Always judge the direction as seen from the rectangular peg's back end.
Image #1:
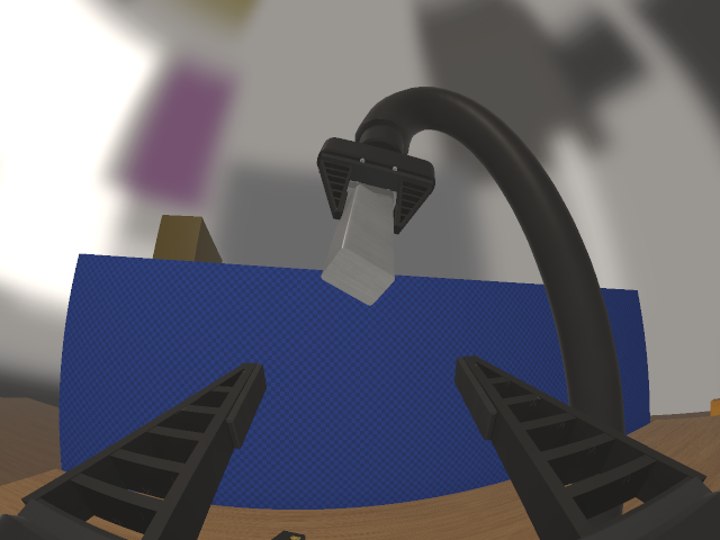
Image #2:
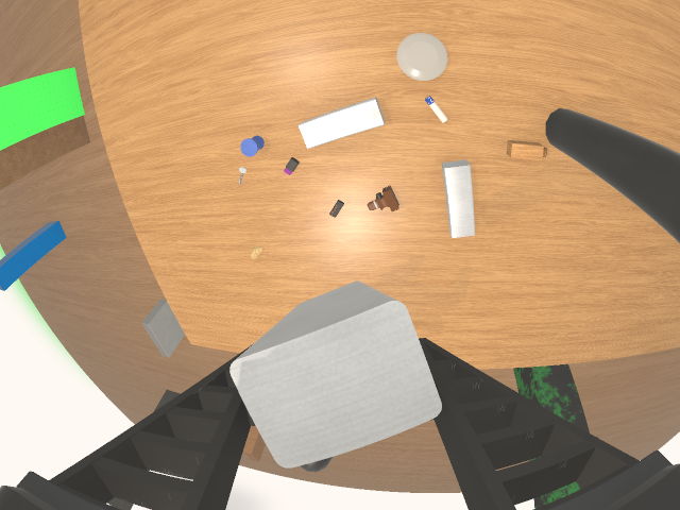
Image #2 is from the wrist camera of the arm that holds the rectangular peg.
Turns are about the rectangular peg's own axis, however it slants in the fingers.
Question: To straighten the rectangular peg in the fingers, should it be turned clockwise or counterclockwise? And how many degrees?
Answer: 20 degrees clockwise
